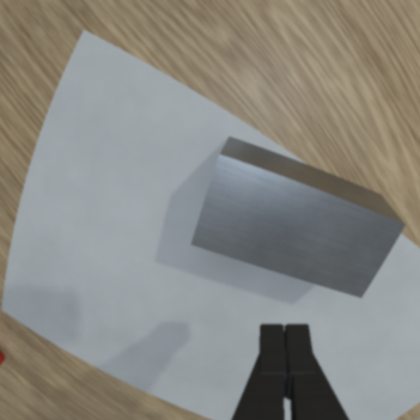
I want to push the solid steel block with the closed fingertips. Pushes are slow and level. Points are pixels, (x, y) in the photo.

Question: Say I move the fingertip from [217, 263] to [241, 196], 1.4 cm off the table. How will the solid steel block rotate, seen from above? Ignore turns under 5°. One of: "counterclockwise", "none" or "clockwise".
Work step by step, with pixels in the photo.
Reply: In the photo, it goes mostly up.
The center of mass is at [296, 216]. Projected to the push's height, it's at [295, 212].
The push's line passes left of the center of mass.
Pushing up, left of the center of mass, turns it clockwise.
Answer: clockwise
